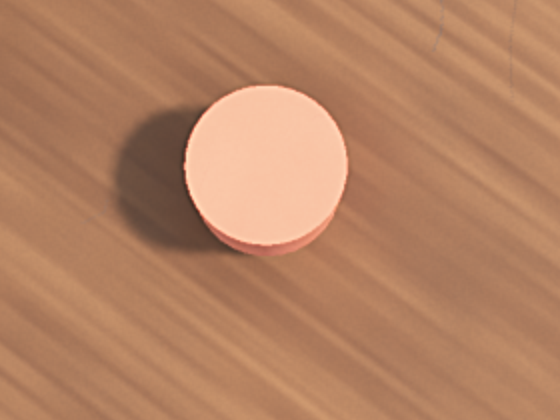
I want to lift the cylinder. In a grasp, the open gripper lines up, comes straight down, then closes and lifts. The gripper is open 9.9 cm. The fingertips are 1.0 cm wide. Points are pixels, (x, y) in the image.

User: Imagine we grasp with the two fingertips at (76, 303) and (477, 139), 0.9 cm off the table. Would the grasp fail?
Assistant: No
